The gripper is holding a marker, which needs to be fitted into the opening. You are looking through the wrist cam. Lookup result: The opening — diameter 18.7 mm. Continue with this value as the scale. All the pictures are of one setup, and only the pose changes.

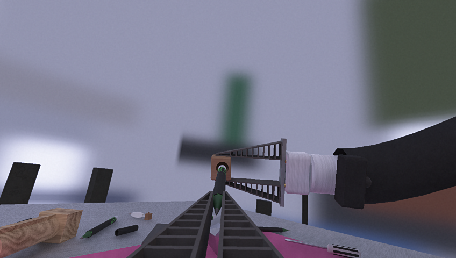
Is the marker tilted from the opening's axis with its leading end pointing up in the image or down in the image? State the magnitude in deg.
0.0°
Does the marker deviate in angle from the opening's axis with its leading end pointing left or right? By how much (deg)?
0.0°
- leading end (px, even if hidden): [222, 168]
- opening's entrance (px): [222, 168]

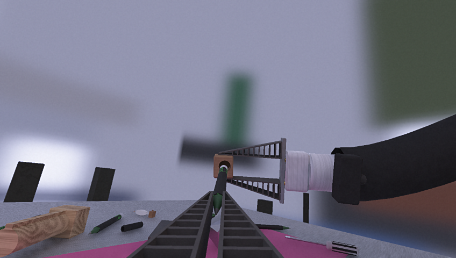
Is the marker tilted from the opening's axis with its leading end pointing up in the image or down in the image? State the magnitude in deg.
0.0°
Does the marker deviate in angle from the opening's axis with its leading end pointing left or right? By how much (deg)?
right, 0.7°
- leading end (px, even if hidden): [223, 168]
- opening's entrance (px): [224, 166]

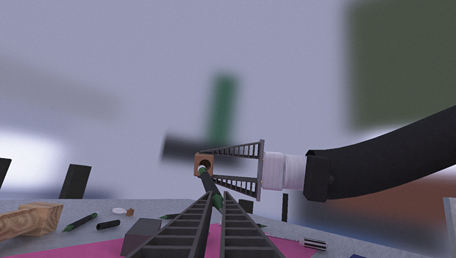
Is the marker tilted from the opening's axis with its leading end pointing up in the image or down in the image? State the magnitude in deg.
up, 0.2°
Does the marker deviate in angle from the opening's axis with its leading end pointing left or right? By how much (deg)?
left, 8.8°
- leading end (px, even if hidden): [201, 168]
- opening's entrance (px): [205, 165]

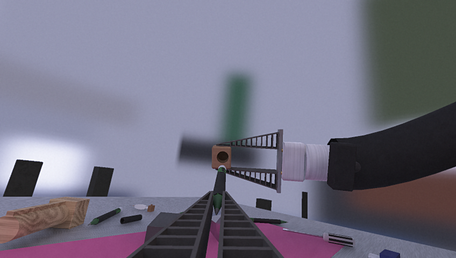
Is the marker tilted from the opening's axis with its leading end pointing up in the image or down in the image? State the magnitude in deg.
0.0°
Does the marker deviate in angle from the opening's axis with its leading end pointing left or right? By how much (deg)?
0.0°
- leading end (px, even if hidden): [222, 168]
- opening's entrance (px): [222, 157]

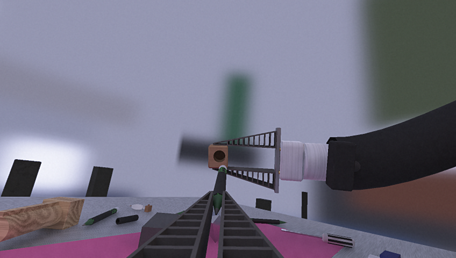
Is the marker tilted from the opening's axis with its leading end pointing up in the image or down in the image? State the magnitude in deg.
0.0°
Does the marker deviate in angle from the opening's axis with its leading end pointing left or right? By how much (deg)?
right, 0.5°
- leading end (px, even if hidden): [222, 168]
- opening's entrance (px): [219, 156]

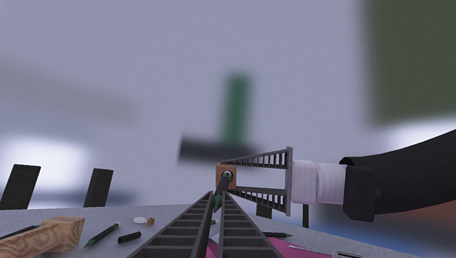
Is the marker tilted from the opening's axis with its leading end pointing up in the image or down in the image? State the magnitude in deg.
down, 3.8°
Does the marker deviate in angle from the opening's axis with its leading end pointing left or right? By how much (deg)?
right, 3.3°
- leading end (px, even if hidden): [227, 174]
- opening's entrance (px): [227, 176]

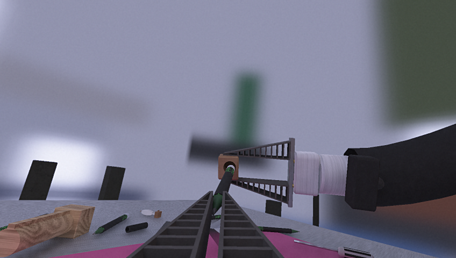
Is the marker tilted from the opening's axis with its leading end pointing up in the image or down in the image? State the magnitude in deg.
up, 0.1°
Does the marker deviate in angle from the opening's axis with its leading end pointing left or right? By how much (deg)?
right, 2.9°
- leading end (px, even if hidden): [230, 168]
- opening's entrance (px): [229, 167]

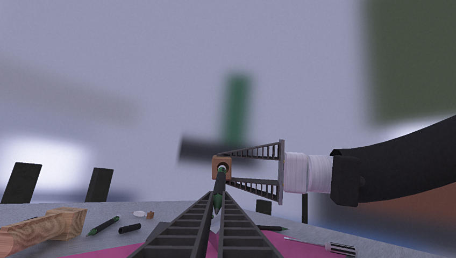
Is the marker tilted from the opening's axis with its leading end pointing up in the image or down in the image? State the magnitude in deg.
0.0°
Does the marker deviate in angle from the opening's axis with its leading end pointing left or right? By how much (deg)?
0.0°
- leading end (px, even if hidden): [222, 168]
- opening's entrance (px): [222, 168]
